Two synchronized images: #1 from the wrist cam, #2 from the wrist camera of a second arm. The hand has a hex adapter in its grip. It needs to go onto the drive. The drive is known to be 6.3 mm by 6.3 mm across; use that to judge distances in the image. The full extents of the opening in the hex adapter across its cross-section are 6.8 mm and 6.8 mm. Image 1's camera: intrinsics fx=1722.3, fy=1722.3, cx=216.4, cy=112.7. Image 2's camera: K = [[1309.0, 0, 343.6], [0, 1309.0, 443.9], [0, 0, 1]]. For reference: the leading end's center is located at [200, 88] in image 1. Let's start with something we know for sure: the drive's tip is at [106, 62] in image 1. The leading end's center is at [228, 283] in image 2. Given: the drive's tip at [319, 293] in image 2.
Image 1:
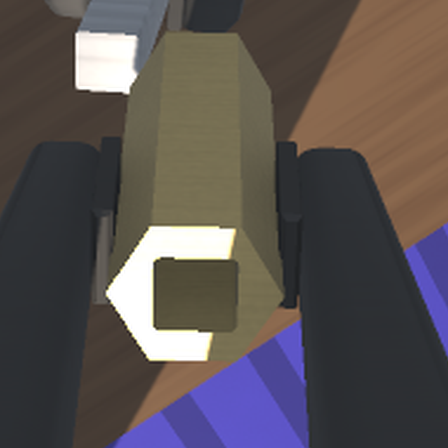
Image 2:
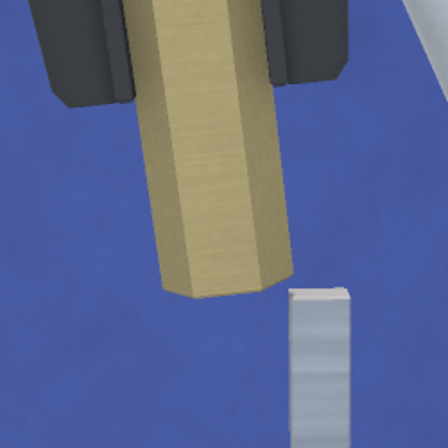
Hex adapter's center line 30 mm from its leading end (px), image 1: [196, 234]
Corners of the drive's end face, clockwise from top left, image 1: [75, 31], [138, 35], [137, 93], [75, 89]
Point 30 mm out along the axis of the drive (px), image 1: [49, 206]
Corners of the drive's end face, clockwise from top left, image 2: [288, 288], [346, 287], [350, 299], [290, 300]
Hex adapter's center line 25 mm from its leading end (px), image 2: [197, 40]
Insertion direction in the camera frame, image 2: [0.00, 0.95, 0.30]
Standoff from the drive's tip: 1 mm
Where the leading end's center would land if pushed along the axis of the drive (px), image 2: [228, 291]
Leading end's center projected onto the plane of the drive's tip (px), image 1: [201, 84]
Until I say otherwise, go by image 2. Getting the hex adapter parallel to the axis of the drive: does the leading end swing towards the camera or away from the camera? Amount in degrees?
Towards, 0.9°
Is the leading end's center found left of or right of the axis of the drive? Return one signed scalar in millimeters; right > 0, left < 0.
-10
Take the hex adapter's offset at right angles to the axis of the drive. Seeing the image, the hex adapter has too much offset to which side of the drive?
The left
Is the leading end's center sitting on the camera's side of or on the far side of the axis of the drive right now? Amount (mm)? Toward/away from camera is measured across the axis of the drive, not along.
Far side, 2 mm
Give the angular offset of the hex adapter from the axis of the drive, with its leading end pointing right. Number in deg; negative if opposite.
5.9
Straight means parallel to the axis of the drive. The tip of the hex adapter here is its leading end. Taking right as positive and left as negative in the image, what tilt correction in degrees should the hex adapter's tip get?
-5.9°
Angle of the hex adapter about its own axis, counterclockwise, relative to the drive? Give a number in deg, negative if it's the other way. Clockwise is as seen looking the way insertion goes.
0.0
